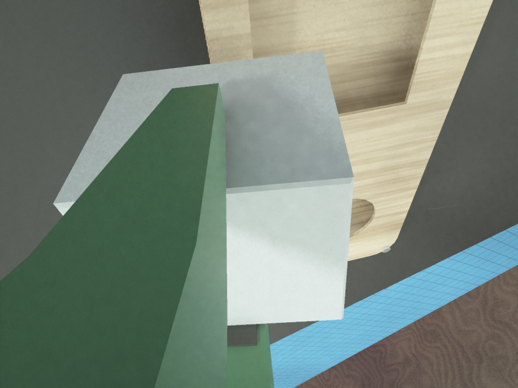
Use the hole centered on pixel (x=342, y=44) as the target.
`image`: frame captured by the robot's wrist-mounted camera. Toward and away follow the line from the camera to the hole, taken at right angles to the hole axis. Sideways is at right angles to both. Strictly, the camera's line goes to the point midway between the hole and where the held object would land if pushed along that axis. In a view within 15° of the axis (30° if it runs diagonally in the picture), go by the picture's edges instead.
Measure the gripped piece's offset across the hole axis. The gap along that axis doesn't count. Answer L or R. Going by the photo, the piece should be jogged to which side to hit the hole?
R

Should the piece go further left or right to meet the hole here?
right

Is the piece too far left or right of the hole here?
left

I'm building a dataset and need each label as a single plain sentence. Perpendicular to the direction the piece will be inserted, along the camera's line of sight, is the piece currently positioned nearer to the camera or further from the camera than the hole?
It is positioned further from the camera.

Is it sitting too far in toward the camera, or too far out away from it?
Too far out away from it

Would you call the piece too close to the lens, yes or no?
No

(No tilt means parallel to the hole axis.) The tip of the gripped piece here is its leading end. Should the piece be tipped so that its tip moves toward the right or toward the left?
Its tip should move toward the left.

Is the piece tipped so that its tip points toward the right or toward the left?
Its tip points toward the right.

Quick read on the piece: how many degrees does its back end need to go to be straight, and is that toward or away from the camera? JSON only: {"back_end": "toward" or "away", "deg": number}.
{"back_end": "away", "deg": 8}

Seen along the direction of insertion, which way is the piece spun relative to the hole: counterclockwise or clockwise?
It's spun counterclockwise.

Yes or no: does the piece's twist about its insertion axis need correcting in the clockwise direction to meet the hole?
Yes
